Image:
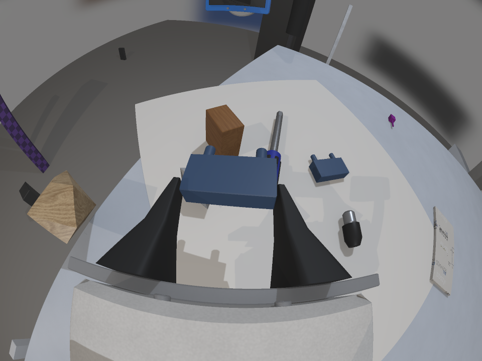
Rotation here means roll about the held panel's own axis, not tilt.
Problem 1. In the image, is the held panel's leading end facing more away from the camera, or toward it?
Away
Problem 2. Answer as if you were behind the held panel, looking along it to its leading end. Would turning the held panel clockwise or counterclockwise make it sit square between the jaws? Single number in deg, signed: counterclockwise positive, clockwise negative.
-7
